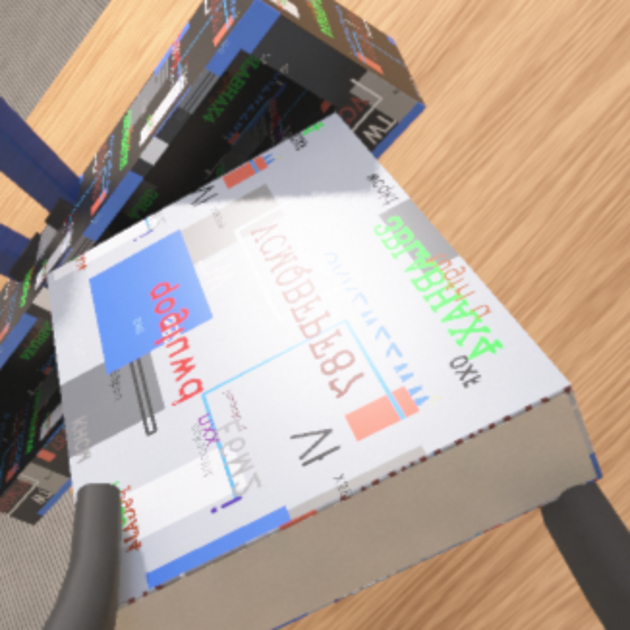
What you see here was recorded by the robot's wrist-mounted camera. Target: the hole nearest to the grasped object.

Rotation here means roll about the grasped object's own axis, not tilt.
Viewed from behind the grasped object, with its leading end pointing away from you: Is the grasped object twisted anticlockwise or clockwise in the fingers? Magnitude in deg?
Anticlockwise, 26.6 degrees
